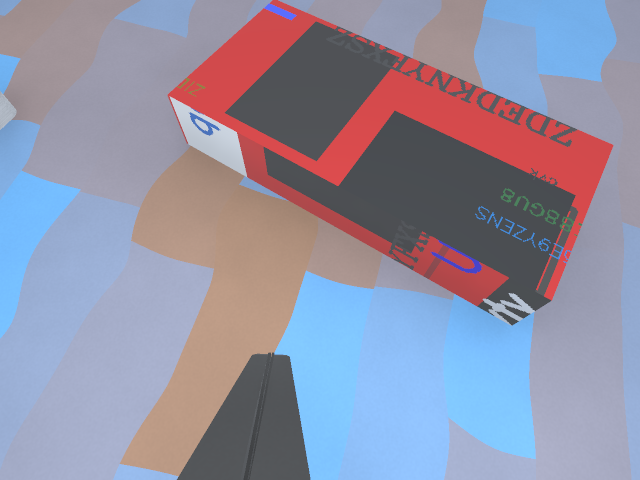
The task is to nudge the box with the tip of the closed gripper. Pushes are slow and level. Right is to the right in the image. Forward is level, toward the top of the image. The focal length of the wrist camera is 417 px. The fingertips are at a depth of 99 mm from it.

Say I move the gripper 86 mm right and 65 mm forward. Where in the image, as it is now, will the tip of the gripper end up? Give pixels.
[560, 148]

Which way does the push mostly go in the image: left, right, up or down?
right

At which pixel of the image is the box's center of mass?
[379, 144]

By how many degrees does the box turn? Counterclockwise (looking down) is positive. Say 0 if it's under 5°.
37

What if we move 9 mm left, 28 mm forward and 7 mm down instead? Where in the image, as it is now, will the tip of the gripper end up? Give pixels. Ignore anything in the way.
[246, 265]

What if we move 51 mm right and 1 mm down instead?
[486, 363]

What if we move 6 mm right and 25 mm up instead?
[294, 335]
